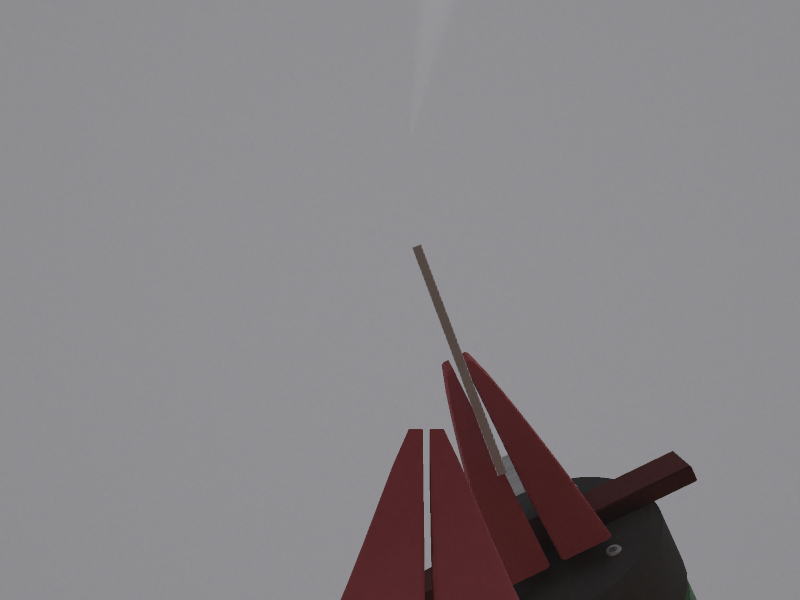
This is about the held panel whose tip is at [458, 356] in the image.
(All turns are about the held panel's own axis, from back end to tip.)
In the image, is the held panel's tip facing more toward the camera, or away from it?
toward
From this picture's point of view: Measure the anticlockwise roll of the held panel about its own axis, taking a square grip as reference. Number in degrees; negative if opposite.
-6
